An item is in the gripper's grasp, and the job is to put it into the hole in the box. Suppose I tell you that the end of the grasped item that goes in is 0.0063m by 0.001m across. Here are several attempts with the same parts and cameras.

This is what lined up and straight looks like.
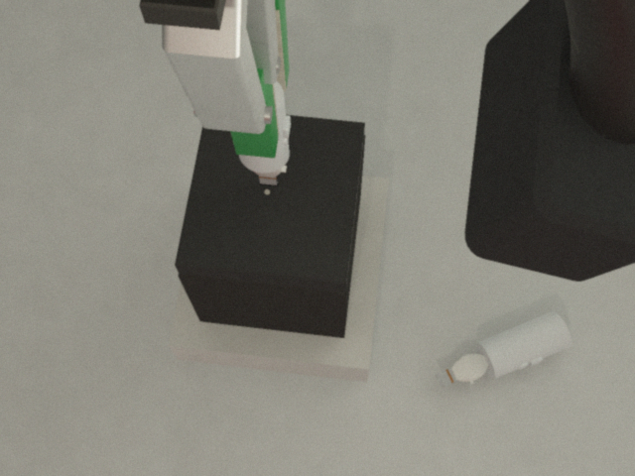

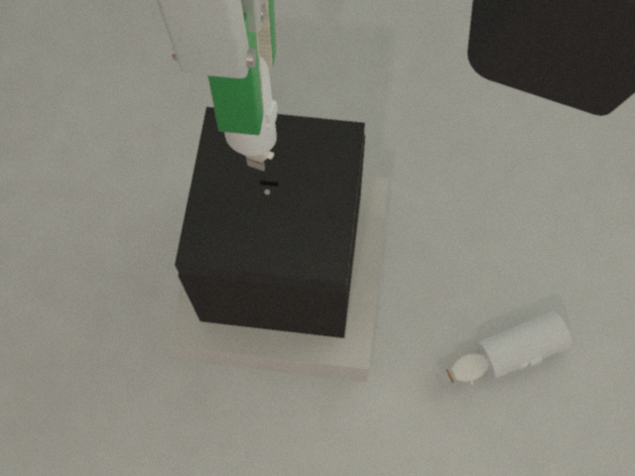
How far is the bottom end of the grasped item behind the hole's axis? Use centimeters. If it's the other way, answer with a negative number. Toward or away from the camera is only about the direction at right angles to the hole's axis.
0.07
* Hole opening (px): [268, 183]

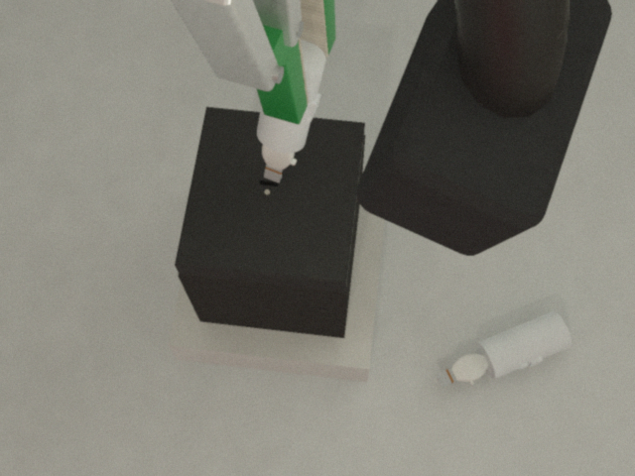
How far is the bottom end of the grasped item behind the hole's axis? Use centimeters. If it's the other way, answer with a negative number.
0.07
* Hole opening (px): [268, 183]

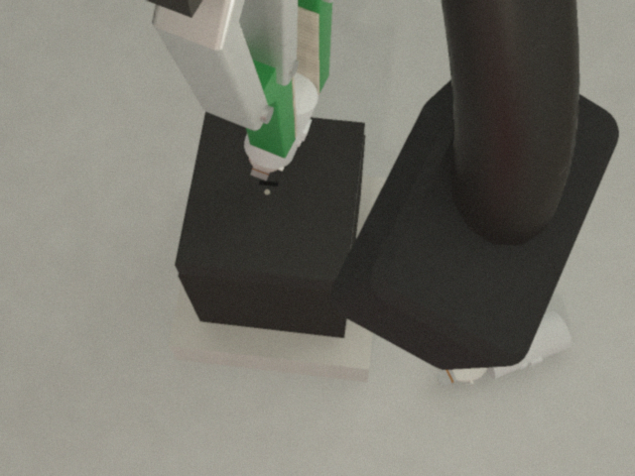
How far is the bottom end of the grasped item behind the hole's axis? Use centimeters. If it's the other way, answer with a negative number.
0.12
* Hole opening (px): [268, 183]

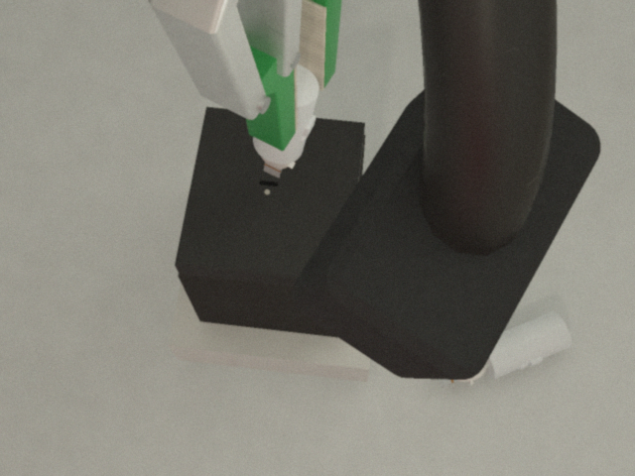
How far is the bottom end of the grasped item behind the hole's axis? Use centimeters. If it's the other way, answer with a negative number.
0.04
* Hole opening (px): [268, 183]

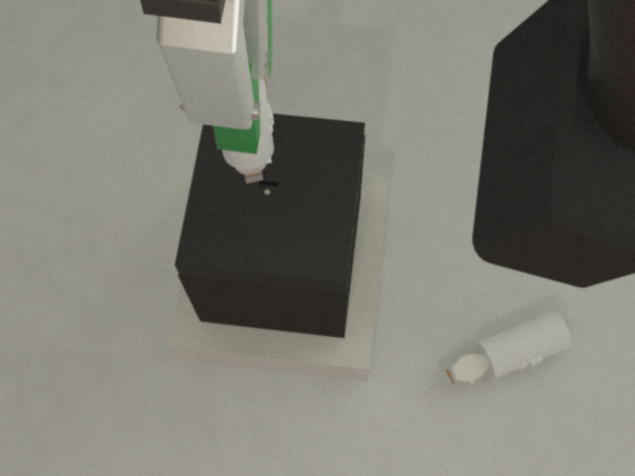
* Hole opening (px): [268, 183]

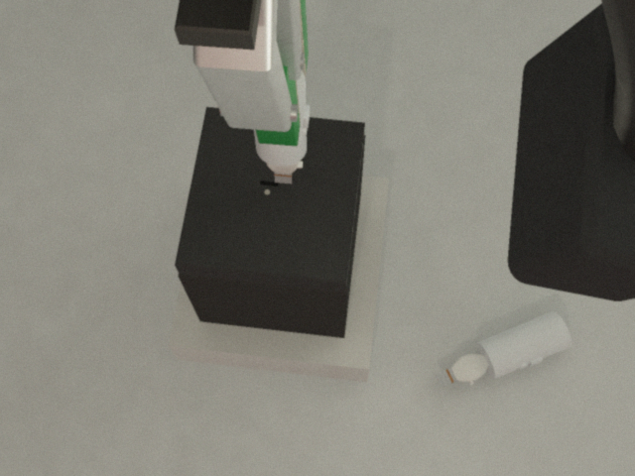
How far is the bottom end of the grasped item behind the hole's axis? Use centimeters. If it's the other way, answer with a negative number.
-0.11
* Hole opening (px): [268, 183]

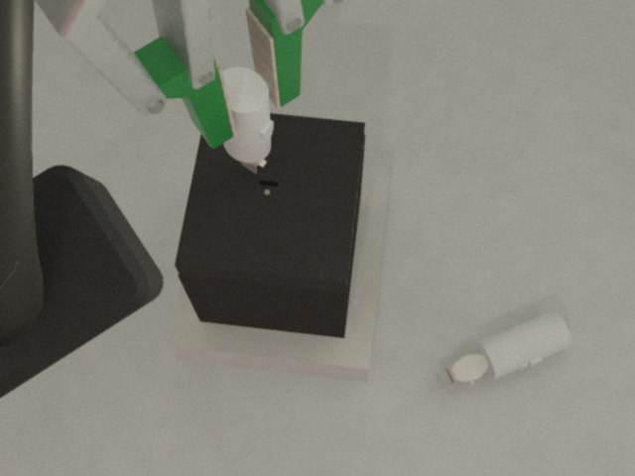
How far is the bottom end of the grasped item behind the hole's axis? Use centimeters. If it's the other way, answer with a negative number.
0.73
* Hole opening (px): [268, 183]
